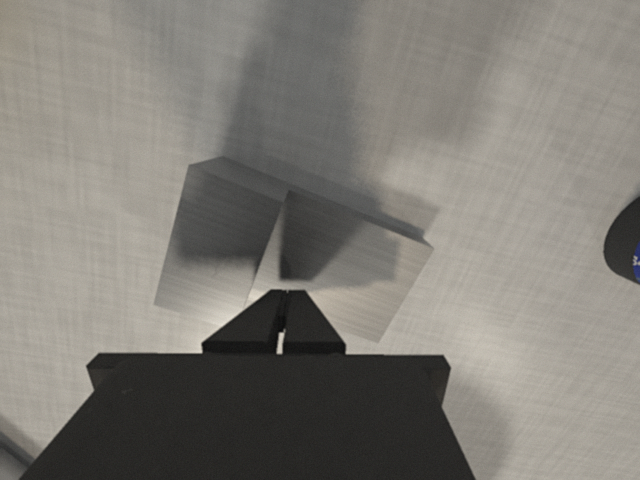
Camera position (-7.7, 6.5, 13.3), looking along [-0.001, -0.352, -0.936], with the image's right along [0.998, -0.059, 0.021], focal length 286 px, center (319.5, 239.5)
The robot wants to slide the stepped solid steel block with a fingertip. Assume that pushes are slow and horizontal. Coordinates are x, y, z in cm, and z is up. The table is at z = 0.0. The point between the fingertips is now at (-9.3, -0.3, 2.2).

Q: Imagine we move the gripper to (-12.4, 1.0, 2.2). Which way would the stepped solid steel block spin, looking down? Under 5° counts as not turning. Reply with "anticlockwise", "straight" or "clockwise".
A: clockwise

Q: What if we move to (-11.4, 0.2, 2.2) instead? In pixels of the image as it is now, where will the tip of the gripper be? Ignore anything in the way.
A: (237, 289)

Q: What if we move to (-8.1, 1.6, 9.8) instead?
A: (308, 428)

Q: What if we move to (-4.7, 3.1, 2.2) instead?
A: (390, 217)

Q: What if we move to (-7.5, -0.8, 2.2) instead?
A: (327, 304)
